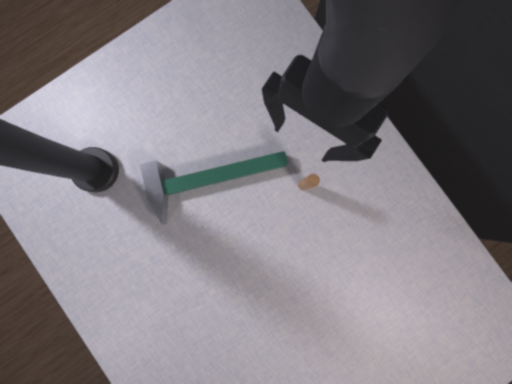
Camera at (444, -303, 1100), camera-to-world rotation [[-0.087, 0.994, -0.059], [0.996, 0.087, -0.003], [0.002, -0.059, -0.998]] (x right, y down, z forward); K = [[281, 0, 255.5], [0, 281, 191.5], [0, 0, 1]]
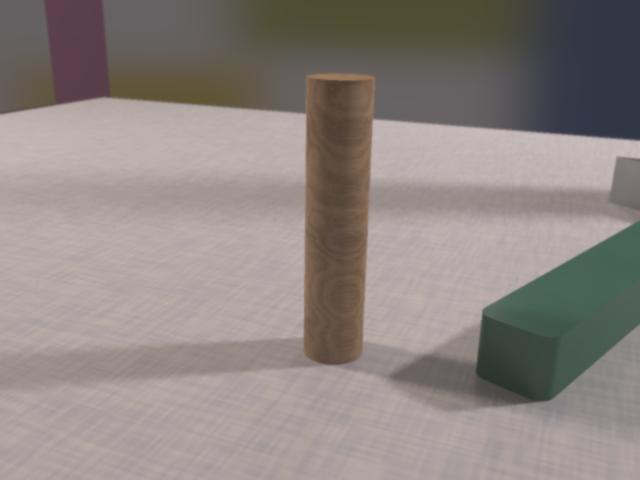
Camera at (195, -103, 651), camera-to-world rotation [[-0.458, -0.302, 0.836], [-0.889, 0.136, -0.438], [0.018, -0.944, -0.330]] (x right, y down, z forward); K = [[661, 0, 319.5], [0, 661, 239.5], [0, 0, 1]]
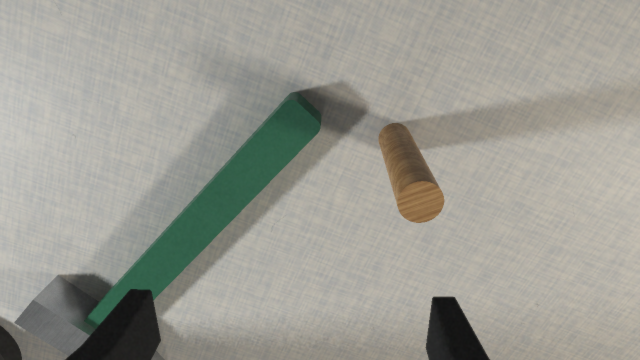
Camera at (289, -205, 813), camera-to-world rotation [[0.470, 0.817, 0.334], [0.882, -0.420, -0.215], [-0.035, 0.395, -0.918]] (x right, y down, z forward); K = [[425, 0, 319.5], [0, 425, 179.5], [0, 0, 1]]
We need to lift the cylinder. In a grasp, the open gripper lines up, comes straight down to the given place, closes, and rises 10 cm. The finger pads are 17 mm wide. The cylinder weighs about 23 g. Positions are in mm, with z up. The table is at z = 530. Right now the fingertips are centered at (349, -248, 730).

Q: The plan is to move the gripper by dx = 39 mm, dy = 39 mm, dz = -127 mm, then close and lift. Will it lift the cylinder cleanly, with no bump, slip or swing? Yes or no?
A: Yes

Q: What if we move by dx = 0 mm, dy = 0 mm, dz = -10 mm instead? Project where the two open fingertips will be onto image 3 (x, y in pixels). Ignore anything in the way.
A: (170, 291) and (421, 297)

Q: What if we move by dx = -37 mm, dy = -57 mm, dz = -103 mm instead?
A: (97, 152) and (239, 154)

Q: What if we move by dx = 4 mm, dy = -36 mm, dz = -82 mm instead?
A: (168, 224) and (319, 227)

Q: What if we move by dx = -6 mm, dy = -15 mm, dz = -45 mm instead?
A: (160, 231) and (354, 235)

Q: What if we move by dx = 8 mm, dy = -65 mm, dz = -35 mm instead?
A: (66, 328) and (250, 332)

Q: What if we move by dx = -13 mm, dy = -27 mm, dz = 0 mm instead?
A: (40, 316) and (306, 323)

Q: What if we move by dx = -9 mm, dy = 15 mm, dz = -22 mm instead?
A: (211, 222) and (452, 226)
